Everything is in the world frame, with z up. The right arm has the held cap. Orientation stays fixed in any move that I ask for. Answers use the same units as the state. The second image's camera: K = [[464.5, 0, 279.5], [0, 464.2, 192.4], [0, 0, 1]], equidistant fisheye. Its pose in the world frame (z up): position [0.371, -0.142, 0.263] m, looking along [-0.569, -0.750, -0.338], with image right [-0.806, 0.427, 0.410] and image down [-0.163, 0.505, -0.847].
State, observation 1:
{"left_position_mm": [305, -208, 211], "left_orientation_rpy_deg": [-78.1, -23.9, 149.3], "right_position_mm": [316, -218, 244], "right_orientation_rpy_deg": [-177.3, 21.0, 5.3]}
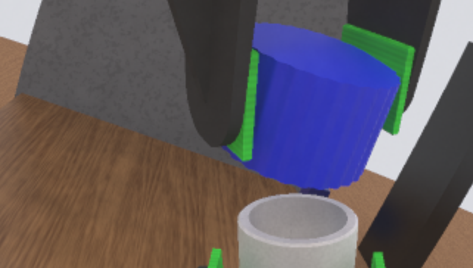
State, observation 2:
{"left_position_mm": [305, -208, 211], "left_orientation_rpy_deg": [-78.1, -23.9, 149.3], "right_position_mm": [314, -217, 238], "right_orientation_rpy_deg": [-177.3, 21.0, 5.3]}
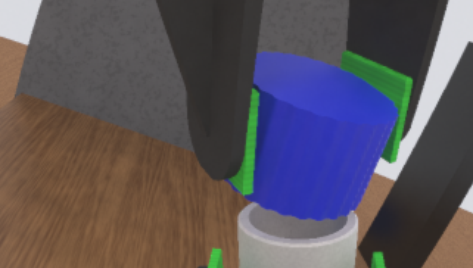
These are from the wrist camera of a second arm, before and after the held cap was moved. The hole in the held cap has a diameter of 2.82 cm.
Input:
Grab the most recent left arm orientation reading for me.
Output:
[-78.1, -23.9, 149.3]
